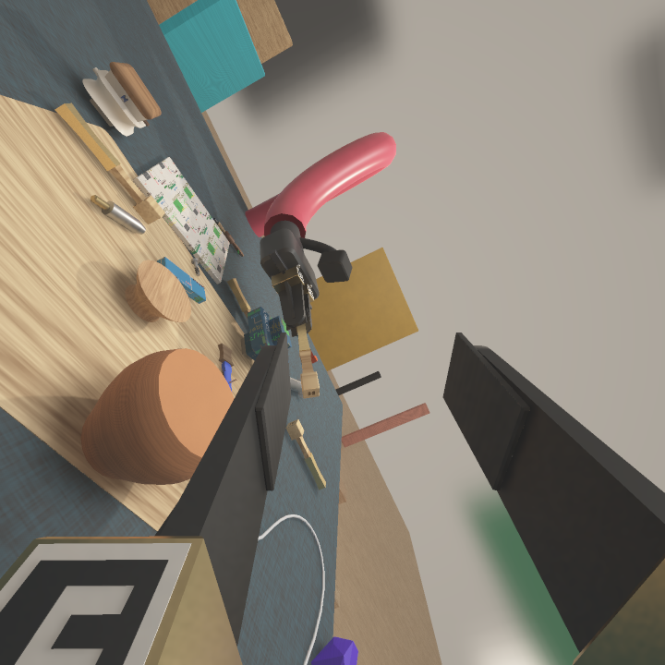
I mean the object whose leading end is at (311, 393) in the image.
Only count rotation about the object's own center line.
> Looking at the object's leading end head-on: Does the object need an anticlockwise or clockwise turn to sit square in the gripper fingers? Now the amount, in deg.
anticlockwise, 24°
